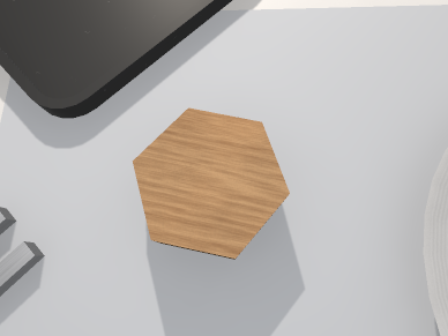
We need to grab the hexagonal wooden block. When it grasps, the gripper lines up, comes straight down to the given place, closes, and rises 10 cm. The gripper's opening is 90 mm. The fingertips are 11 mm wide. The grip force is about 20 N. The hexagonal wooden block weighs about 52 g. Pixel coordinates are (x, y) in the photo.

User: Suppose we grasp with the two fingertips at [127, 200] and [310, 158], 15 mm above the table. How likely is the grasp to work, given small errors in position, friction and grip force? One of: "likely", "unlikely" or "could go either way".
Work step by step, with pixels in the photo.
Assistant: Way in: clear.
The fingers overlap it by 10 mm from their tips.
Width at the pads: 64 mm
Once gripped, the pads press on it about 5° from head-on.
Weight: about 52 g
Center of mass: [211, 183], 1 mm horizontally from the middle of where it's gripped
The pads can hold that.
Answer: likely
